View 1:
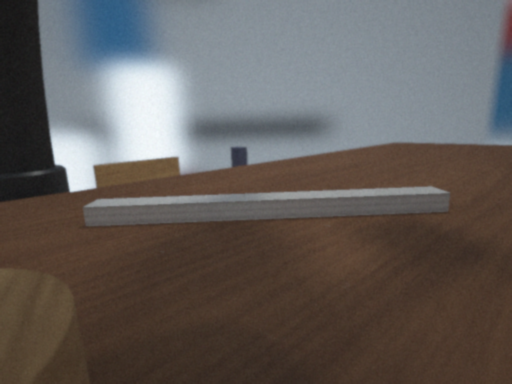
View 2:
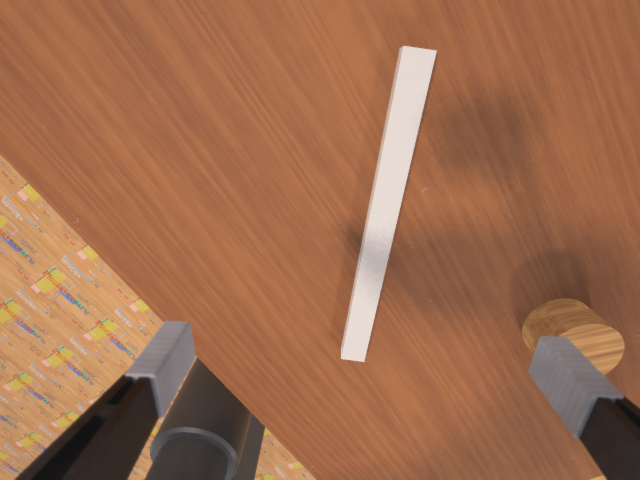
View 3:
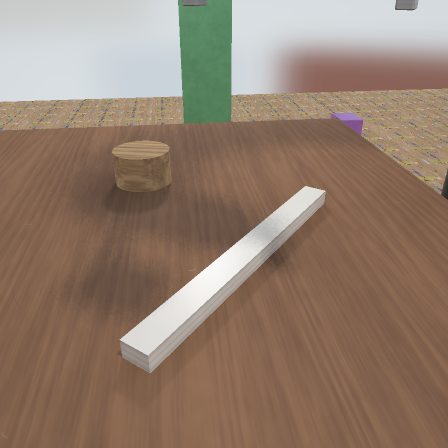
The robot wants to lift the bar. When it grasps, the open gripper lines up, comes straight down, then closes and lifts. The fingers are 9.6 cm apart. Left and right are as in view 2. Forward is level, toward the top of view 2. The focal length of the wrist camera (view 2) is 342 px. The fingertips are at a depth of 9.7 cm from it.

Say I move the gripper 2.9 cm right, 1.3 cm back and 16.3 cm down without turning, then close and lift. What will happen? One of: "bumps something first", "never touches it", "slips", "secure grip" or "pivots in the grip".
secure grip

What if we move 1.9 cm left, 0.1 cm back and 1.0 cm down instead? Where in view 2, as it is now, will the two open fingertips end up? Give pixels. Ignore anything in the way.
[147, 320] and [451, 332]

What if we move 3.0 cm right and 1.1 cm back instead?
[299, 372] and [630, 386]

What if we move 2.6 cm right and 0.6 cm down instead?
[287, 328] and [612, 342]

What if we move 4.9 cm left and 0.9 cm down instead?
[52, 318] and [357, 330]

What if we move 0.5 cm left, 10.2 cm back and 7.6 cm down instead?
[256, 394] and [415, 401]

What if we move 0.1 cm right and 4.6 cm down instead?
[239, 267] and [474, 275]

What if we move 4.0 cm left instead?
[58, 336] and [389, 350]

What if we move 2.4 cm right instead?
[276, 342] and [621, 356]
